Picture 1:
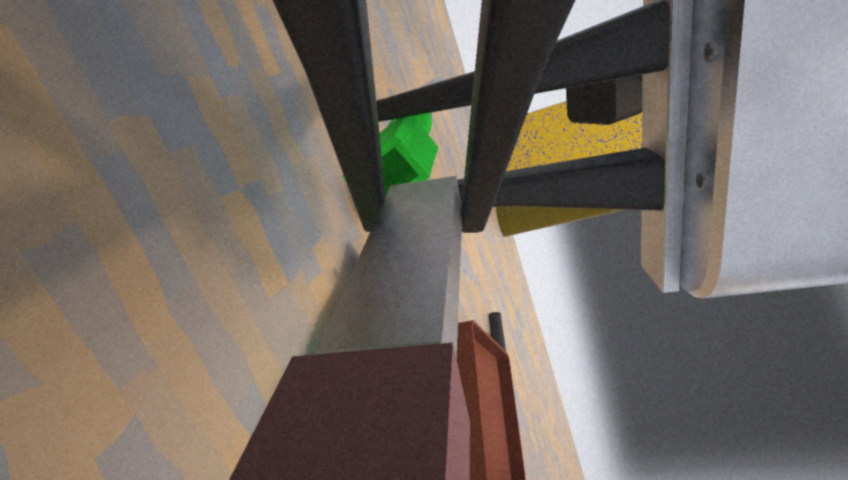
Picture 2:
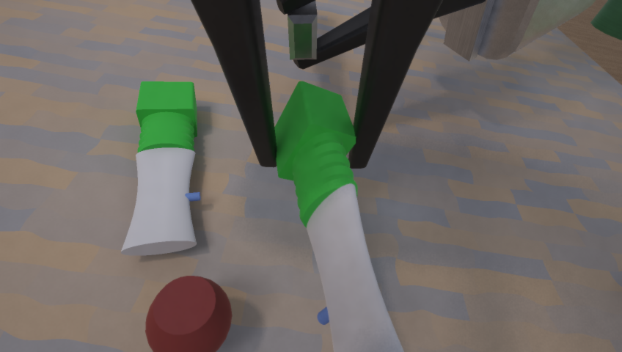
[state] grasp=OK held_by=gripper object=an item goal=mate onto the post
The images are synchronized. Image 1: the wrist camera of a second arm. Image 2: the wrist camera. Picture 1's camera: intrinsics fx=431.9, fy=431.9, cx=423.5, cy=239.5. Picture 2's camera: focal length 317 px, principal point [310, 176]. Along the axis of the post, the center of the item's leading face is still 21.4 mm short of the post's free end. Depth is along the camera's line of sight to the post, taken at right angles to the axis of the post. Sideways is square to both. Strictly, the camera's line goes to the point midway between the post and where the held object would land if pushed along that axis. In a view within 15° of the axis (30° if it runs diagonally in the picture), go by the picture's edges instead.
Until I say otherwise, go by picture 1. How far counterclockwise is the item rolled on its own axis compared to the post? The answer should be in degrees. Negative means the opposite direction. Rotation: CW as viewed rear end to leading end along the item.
-28
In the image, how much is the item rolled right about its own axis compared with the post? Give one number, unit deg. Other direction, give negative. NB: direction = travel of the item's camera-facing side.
-28
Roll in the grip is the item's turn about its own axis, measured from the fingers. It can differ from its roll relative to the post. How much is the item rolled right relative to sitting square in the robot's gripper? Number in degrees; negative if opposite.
-27
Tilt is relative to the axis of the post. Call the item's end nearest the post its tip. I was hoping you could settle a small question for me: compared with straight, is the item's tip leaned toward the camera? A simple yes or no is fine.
No
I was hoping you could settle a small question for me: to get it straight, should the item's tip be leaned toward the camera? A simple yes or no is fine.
Yes
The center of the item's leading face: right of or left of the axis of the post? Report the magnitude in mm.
Left, 13 mm
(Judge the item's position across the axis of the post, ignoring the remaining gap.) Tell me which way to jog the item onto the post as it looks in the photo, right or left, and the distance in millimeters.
Right, 13 millimeters
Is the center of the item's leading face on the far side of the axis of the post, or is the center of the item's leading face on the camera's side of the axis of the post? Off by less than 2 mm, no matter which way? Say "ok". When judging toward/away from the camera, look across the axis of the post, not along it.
Far side
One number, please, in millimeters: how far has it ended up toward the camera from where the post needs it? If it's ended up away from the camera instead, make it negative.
-8 mm
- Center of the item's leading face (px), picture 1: [385, 177]
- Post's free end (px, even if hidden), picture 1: [427, 196]
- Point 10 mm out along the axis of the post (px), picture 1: [430, 182]
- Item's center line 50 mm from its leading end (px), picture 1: [411, 121]
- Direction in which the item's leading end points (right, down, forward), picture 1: [-0.14, 0.57, -0.81]
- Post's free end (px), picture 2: [303, 41]
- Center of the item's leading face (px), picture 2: [306, 114]
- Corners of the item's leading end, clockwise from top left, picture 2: [299, 79], [343, 95], [311, 143], [271, 132]
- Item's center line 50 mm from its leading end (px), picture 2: [335, 233]
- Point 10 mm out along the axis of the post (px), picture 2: [304, 57]
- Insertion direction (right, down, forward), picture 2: [-0.05, -0.80, 0.59]
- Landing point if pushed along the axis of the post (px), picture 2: [303, 78]
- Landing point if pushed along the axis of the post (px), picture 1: [371, 204]
